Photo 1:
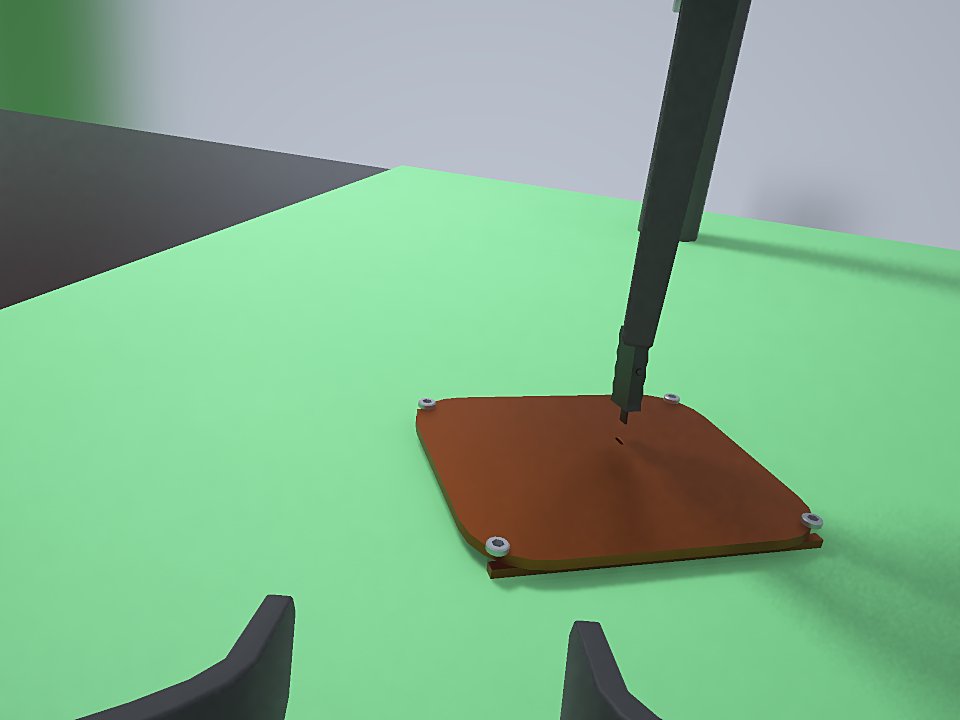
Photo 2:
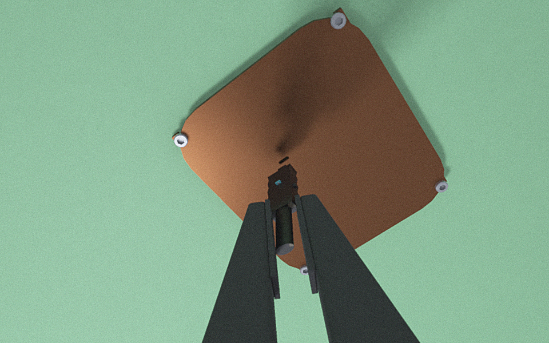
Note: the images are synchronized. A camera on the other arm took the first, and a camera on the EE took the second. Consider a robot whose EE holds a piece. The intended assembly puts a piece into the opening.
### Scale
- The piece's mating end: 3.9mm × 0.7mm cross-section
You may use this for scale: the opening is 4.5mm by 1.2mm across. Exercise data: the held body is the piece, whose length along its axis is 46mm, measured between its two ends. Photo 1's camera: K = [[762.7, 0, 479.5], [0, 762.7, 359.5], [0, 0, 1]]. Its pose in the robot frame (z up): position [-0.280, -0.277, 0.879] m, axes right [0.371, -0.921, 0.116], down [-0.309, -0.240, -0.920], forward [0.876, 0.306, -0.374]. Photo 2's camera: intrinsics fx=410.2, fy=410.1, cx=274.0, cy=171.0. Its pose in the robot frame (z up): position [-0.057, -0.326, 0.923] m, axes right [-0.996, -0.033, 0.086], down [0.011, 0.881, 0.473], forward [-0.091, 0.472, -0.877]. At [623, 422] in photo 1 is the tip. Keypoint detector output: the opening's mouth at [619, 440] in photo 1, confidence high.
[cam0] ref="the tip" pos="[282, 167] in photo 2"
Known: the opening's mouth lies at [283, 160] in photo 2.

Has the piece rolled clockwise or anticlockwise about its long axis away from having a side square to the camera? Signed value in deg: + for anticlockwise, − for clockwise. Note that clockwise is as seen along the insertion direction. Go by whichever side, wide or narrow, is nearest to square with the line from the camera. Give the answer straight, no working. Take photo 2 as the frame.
34
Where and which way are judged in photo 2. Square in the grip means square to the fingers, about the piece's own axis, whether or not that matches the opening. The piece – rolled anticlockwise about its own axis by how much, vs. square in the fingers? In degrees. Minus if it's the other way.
29
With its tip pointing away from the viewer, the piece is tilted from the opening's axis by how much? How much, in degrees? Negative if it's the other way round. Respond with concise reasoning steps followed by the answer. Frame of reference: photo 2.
If it were straight, the piece would be seen about 28° from end-on
It's seen about 32° from end-on
Its rear end leans 32 - 28 = 4° away from the viewer, so its tip points toward the viewer
Final answer: -4
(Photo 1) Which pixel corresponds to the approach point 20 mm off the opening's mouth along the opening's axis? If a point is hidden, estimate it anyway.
[632, 378]
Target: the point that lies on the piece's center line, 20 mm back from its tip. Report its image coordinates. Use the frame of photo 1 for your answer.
[632, 356]
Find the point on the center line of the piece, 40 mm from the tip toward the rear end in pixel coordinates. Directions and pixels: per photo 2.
[284, 236]
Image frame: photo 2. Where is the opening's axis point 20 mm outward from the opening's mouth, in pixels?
[289, 185]
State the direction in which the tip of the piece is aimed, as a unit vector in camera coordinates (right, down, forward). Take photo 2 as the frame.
[0.00, -0.54, 0.84]
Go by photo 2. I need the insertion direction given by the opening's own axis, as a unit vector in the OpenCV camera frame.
[-0.09, -0.47, 0.88]
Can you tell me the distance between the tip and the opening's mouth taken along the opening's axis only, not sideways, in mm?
5.5 mm
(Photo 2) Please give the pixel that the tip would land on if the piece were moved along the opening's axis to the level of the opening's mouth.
[280, 161]
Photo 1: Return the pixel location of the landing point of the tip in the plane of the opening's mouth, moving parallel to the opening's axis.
[619, 438]
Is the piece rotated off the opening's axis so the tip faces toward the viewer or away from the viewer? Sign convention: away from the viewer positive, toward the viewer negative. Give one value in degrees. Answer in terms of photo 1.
-5
